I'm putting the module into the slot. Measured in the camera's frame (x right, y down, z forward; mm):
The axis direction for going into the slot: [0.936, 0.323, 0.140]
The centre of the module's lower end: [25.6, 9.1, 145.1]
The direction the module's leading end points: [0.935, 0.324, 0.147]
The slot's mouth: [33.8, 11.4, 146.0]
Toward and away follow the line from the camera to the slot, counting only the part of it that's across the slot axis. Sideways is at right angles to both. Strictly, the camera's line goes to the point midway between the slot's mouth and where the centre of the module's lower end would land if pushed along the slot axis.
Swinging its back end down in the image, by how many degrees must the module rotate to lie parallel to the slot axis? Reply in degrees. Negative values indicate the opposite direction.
0
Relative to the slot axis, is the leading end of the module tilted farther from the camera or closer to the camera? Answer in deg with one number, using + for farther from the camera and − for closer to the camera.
0
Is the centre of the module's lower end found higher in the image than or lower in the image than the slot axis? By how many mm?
1 mm lower
